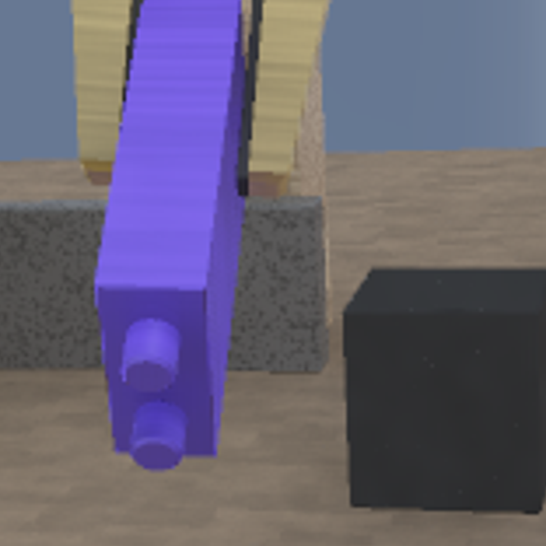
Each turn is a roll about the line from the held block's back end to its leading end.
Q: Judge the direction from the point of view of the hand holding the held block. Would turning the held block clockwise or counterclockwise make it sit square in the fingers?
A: Counterclockwise

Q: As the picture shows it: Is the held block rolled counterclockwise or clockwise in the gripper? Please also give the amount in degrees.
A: 4° counterclockwise

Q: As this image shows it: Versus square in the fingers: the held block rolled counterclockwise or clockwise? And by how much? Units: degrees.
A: 4° counterclockwise

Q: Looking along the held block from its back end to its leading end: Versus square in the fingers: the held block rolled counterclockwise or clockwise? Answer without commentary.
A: Clockwise
